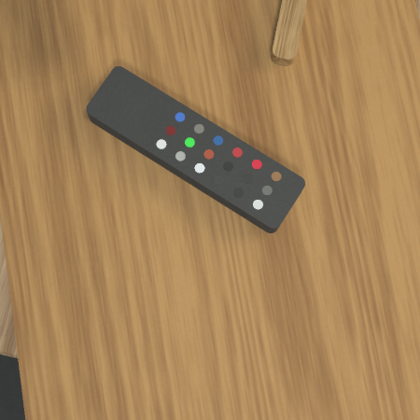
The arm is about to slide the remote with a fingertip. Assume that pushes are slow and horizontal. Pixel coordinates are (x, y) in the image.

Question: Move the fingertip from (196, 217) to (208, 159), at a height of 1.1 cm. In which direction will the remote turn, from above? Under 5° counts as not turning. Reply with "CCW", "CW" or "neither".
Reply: CCW
